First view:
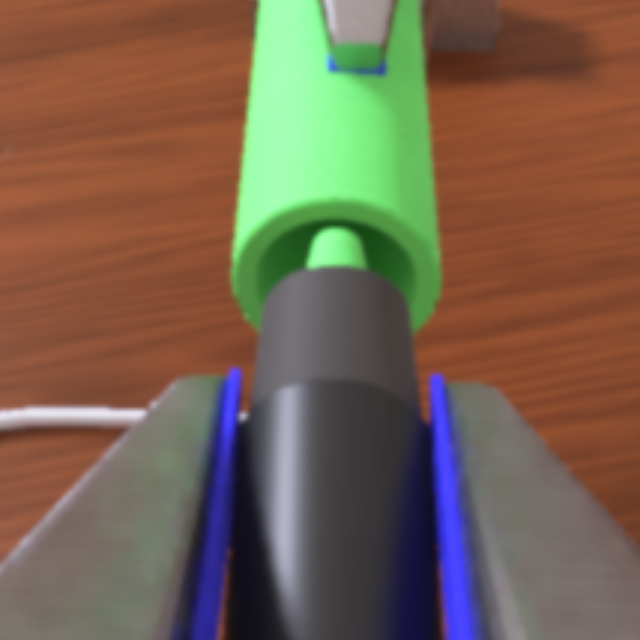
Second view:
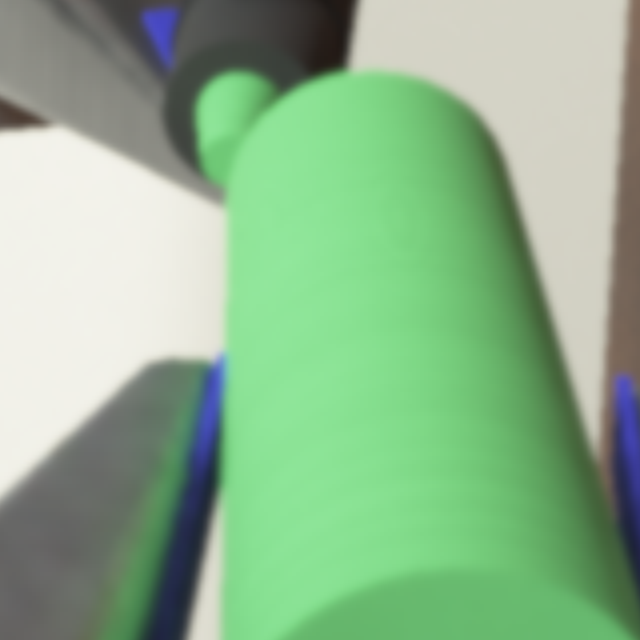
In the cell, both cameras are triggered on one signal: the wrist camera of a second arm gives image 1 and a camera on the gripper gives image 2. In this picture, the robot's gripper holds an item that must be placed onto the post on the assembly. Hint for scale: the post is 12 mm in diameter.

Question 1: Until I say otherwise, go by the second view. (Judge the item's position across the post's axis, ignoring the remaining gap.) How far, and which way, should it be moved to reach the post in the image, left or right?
9 mm left
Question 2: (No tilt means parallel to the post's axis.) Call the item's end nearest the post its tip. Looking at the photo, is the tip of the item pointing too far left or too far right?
It's pointing too far left.
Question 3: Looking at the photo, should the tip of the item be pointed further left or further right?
It should be pointed further right.
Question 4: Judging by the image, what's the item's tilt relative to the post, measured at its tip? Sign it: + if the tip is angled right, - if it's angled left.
-6°
